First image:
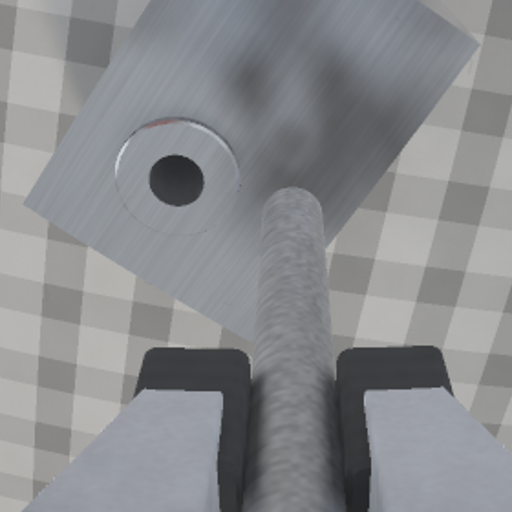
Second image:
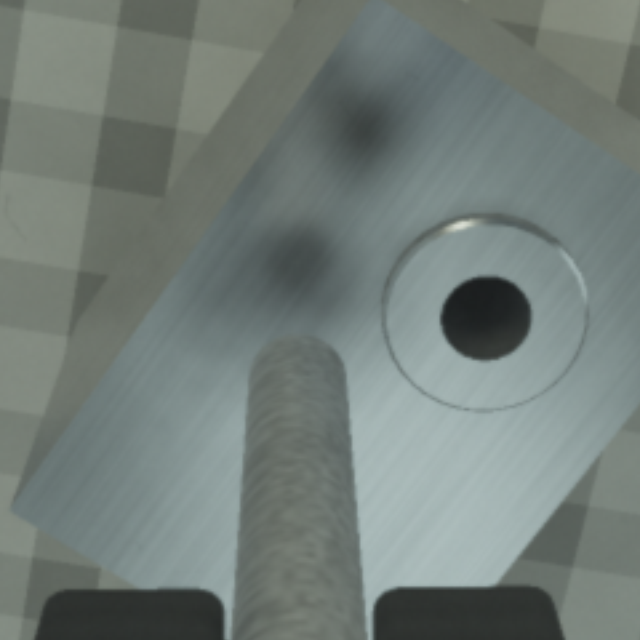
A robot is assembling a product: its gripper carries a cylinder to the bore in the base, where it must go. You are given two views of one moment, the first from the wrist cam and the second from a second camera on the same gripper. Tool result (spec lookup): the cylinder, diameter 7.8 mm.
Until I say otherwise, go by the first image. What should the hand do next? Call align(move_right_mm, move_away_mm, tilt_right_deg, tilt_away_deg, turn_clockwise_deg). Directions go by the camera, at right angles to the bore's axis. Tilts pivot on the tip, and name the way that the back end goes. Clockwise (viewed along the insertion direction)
align(-16.2, 2.8, 0, 0, 0)

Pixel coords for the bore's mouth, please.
(176, 180)

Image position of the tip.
(292, 211)

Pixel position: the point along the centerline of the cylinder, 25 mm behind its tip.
(292, 310)

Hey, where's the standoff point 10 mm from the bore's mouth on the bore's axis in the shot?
(167, 210)

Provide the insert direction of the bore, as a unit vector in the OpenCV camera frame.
[-0.01, -0.23, 0.97]

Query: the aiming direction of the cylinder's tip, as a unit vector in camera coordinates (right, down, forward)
[-0.01, -0.23, 0.97]

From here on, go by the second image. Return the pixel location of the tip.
(297, 373)

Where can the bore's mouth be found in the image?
(486, 318)

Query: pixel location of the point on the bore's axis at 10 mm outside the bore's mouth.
(502, 369)

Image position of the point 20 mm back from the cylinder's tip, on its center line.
(298, 508)

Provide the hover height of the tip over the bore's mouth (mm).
10.4

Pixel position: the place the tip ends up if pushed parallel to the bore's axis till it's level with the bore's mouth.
(297, 320)

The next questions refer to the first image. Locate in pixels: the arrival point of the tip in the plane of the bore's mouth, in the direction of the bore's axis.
(292, 180)
